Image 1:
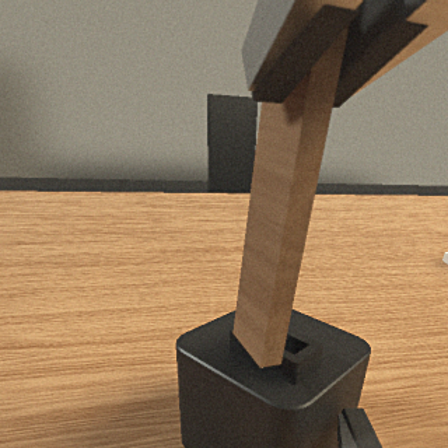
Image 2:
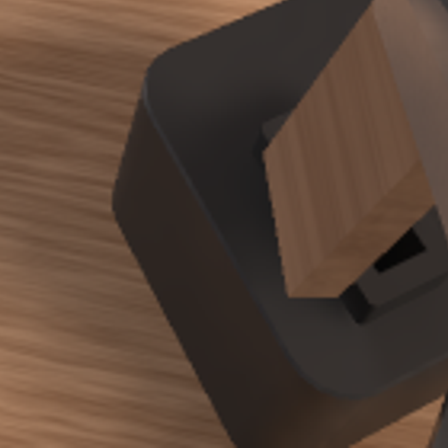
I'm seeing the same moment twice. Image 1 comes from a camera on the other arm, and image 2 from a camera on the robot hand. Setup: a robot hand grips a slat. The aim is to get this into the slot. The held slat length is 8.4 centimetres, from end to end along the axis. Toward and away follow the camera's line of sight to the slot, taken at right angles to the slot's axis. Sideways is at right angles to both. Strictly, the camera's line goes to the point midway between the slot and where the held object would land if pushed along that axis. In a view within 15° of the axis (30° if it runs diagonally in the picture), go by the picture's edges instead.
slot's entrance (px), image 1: (275, 336)
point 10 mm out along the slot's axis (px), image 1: (278, 308)
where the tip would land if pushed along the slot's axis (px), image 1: (255, 349)

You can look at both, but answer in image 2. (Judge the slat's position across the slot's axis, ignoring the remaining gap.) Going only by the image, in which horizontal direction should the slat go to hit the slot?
Rightward

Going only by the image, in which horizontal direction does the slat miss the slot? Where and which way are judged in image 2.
Leftward
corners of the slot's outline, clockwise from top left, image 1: (242, 329), (259, 321), (310, 344), (294, 354)
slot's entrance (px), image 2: (357, 191)
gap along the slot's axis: 0.6 mm
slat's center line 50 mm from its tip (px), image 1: (284, 168)

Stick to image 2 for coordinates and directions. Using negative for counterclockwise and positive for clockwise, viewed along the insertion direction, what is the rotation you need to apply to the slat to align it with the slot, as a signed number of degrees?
-23.4°
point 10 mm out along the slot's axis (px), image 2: (375, 163)

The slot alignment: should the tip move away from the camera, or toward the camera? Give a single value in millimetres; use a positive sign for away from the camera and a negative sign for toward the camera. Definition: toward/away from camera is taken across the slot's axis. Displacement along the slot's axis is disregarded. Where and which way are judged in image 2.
+9.4

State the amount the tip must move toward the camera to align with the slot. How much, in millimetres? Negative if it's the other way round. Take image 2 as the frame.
-9.4
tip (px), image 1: (255, 348)
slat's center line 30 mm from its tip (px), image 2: (372, 137)

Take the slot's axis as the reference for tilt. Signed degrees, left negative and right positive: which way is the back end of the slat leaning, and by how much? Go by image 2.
+4.3°

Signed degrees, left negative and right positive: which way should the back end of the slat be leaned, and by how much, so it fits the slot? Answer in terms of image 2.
-4.3°
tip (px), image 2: (298, 223)
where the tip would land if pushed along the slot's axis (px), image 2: (297, 225)

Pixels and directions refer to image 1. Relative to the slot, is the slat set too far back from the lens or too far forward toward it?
Too far forward toward the lens, 8.5 mm.
